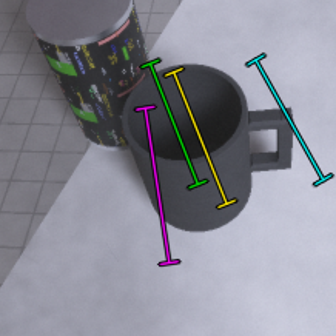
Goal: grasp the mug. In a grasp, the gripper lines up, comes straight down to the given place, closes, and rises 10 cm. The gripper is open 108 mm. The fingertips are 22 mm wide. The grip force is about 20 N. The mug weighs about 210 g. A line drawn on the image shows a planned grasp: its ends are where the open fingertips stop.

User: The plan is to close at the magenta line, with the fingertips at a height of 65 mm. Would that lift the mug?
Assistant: No
